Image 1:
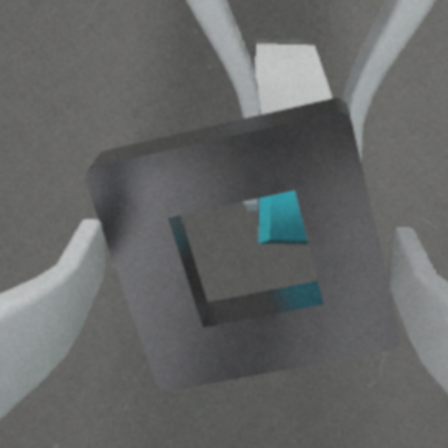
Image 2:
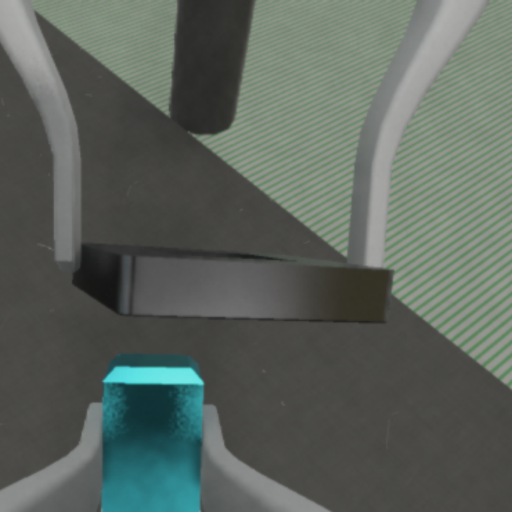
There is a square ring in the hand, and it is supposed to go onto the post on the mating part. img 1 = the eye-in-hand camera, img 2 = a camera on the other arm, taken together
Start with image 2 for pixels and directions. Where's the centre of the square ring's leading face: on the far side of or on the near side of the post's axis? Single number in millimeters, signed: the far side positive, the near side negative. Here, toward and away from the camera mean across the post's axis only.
1
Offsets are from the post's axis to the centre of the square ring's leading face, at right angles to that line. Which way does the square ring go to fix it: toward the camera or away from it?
Toward the camera, 1 mm.
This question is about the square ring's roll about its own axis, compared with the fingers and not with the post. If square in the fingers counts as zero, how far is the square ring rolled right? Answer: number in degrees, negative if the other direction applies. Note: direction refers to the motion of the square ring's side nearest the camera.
15.8
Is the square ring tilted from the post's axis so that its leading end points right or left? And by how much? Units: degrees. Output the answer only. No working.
Left, 2.7 deg
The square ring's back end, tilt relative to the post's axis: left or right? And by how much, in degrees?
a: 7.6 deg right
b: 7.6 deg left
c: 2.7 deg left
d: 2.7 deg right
d
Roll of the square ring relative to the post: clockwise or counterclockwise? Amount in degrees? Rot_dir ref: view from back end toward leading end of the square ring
Counterclockwise, 15.8 deg
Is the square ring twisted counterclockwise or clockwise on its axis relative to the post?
Counterclockwise
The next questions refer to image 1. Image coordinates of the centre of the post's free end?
(304, 210)
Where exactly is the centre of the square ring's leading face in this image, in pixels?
(249, 239)
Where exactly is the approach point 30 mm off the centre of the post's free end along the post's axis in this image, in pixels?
(316, 298)
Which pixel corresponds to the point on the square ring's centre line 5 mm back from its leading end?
(248, 253)
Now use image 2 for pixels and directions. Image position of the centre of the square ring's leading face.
(212, 301)
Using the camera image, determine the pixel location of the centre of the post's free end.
(153, 360)
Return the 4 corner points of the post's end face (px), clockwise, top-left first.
(119, 353), (187, 354), (190, 368), (116, 367)
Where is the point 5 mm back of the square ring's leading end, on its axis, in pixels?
(214, 272)
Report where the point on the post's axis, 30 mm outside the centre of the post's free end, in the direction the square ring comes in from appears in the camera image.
(157, 179)
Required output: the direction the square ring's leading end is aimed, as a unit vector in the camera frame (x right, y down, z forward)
[-0.07, 0.99, 0.15]
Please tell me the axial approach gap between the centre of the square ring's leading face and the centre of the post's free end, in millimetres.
10 mm
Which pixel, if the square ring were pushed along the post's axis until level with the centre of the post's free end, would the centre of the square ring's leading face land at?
(210, 360)
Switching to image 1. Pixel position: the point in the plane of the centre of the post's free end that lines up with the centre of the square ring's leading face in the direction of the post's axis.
(250, 213)
